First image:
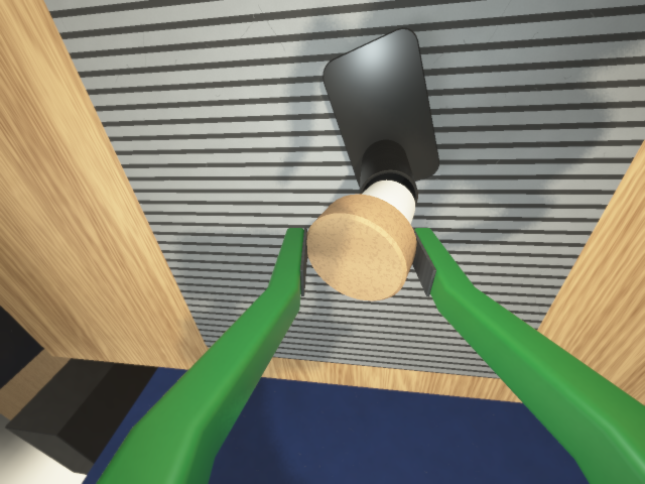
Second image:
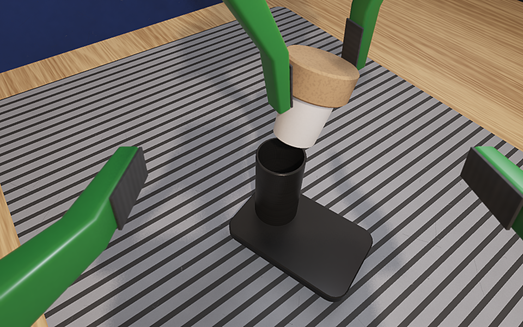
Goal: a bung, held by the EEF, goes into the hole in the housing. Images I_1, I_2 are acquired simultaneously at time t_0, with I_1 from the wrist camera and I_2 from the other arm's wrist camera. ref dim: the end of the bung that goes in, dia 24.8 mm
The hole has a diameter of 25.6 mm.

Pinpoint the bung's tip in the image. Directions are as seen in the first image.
(388, 204)

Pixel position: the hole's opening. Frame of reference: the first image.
(388, 198)

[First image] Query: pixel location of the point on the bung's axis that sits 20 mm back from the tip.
(371, 230)

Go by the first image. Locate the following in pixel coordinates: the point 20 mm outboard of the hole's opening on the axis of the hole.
(390, 218)

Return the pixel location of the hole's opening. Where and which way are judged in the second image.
(281, 155)

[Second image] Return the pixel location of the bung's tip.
(294, 135)

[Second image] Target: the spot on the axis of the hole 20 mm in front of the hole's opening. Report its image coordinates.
(283, 128)

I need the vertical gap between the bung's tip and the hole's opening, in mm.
20.0

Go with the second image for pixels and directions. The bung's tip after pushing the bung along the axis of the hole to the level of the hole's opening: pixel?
(290, 161)

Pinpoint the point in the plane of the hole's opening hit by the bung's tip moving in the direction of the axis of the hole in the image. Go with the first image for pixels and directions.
(386, 185)

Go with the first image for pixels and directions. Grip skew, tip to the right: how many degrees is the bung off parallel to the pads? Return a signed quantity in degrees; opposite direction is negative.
28

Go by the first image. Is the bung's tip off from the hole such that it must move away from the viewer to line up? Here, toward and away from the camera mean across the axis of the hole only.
yes

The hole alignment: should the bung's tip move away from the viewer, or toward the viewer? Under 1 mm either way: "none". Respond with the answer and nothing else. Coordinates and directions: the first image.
away

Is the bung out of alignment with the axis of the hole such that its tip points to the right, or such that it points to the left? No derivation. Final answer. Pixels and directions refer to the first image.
right

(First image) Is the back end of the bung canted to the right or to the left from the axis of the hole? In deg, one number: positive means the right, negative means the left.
-20

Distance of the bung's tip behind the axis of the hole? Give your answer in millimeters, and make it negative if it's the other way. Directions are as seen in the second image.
-3.9

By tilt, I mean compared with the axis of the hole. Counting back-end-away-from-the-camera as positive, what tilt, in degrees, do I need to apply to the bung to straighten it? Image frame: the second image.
-16 degrees

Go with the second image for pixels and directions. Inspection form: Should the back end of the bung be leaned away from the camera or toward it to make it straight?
The back end should be leaned 16° toward the camera.
